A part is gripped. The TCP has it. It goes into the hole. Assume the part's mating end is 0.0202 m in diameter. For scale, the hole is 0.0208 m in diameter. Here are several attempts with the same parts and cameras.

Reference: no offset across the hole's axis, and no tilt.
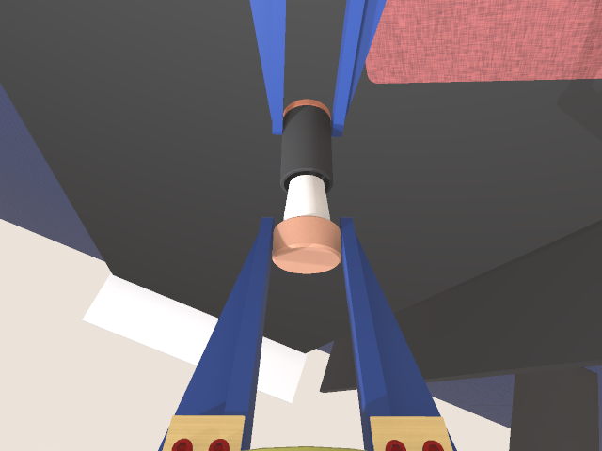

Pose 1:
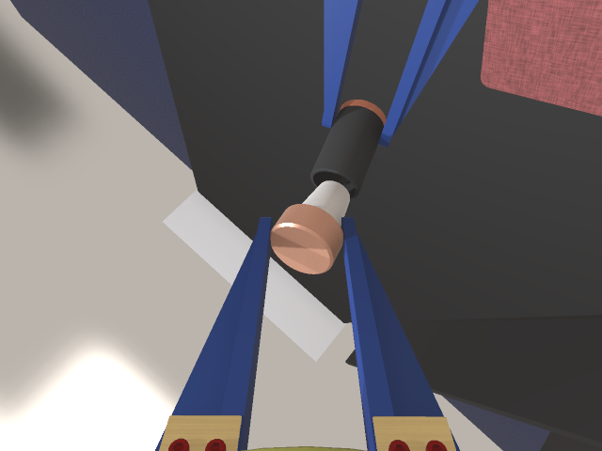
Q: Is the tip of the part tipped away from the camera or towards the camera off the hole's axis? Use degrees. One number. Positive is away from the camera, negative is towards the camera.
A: 18

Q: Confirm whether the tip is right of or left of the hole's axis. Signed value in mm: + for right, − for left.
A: 2
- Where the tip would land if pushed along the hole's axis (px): (336, 188)

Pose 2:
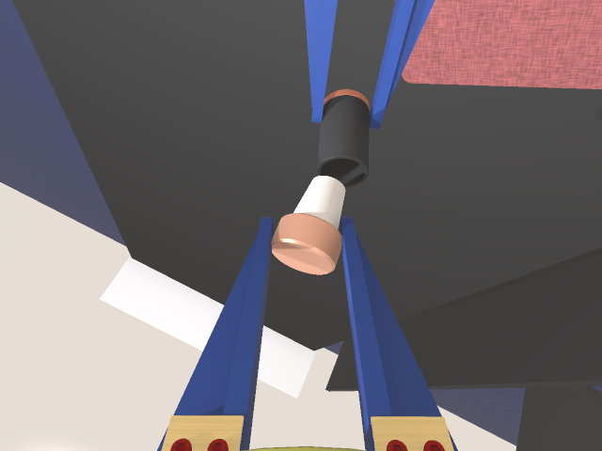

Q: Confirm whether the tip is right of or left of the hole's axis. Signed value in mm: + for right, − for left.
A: -6
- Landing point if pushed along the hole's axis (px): (329, 171)

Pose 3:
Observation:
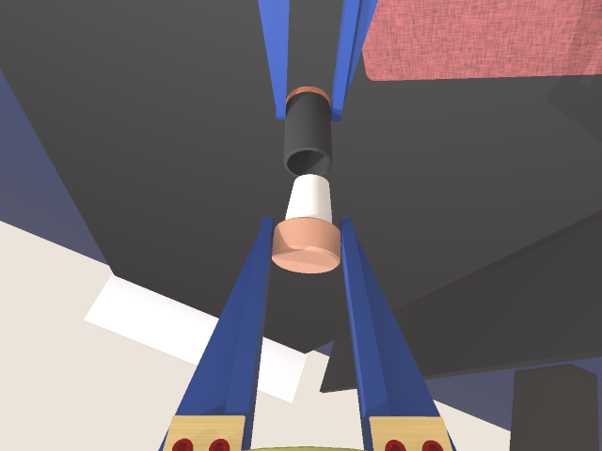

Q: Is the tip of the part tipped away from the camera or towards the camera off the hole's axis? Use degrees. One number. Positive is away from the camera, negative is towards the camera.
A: -3

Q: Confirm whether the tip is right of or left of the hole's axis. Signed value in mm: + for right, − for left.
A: 2
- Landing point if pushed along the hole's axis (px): (311, 153)
